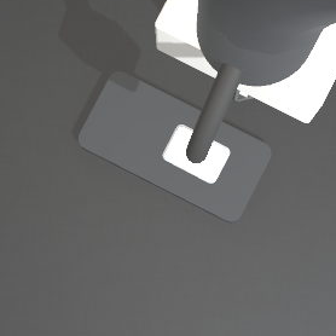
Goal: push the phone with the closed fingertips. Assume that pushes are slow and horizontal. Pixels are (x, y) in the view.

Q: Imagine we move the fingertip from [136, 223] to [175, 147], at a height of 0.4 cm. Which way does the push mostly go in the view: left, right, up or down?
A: up

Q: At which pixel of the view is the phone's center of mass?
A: [174, 146]

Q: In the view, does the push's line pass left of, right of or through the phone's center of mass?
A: Through it

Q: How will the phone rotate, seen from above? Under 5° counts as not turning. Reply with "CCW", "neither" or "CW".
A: neither
